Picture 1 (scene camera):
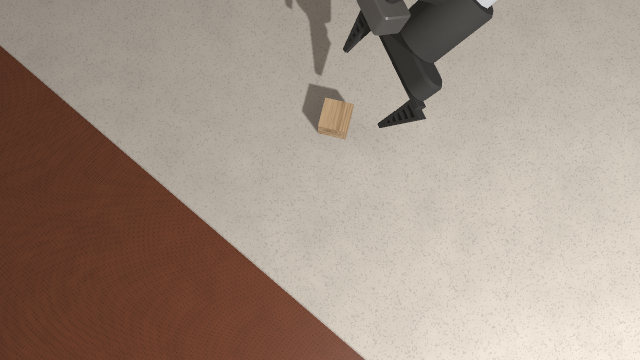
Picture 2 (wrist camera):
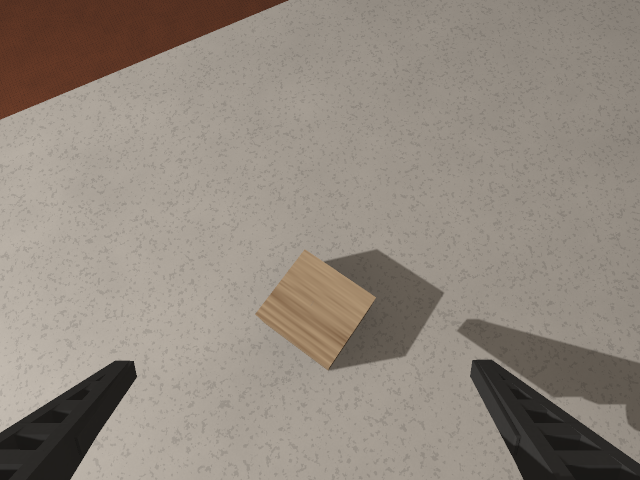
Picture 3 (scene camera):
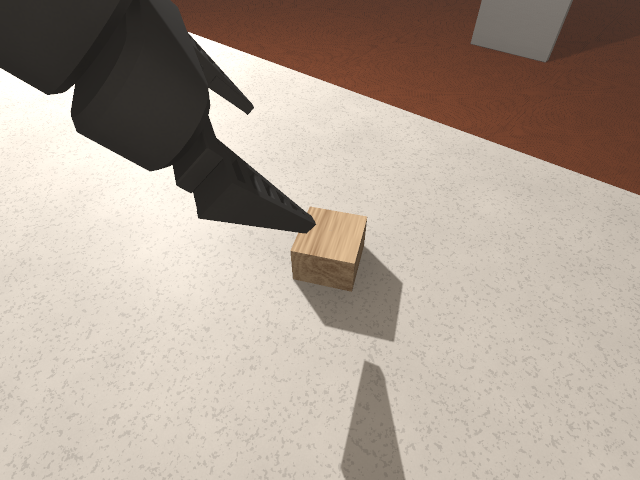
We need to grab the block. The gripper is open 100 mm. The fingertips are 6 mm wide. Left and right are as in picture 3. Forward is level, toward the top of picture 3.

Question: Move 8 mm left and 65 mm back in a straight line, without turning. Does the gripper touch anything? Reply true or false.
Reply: false
